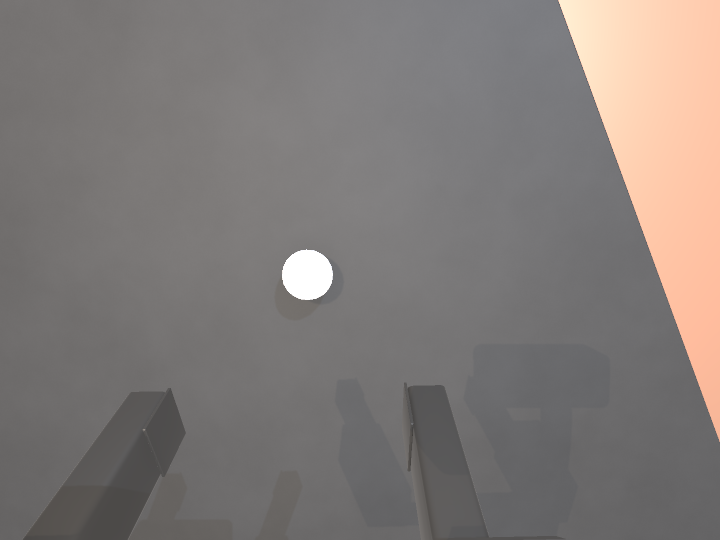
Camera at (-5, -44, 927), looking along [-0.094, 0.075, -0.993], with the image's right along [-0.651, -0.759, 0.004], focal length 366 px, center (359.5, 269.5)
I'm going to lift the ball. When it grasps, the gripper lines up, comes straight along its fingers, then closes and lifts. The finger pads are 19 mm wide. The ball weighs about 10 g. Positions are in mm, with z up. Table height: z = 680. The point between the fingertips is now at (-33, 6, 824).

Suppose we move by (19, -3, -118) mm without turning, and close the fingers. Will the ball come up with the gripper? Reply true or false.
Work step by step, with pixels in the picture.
Open fingertips: (255, 287) and (363, 285)
Their height above the table: 26 mm
Way in: clear.
The fingers overlap it by 4 mm from their tips.
They meet a corner or a slope.
That's too steep for friction to hold.
Answer: false
